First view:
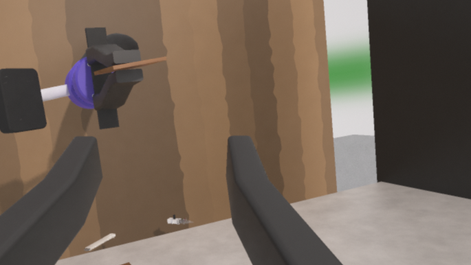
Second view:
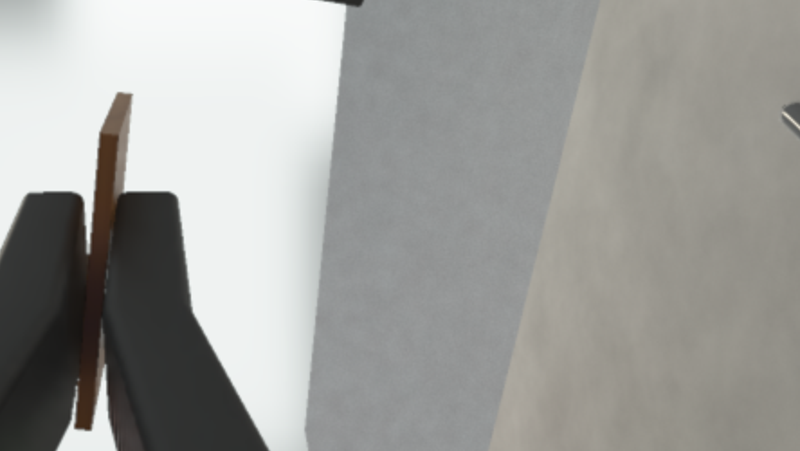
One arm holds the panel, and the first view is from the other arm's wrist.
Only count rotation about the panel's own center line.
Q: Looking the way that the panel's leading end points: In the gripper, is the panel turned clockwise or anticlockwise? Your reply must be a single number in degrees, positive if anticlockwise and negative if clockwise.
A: -7

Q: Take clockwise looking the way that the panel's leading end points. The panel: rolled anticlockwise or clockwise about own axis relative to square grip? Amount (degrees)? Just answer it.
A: 7° clockwise

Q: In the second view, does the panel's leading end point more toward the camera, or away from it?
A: away

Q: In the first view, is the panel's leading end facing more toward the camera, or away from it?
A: toward
